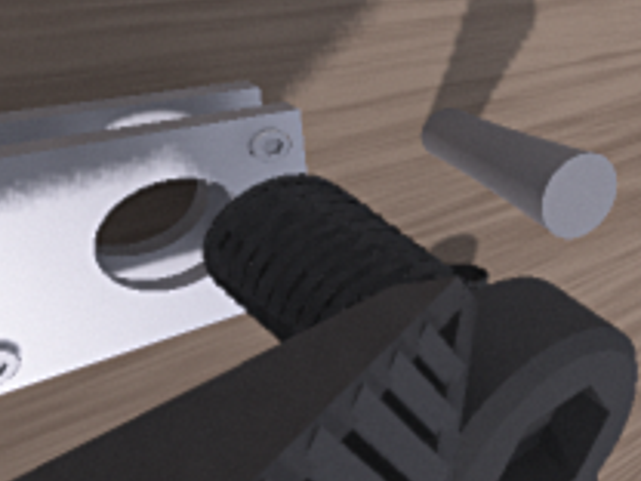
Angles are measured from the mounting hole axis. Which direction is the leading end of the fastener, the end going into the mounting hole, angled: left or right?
left
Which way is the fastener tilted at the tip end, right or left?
Left
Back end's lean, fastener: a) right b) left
a
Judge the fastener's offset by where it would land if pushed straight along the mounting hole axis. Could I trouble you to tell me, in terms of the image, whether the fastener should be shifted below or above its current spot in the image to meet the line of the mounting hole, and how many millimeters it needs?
Below, 9.4 mm
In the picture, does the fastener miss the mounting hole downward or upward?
It misses upward in the picture.
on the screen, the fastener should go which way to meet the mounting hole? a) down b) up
a
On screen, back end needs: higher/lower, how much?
Higher, 10°
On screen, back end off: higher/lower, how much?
Lower, 10°
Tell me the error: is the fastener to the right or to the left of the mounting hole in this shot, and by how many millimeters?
To the right, 6.1 millimeters
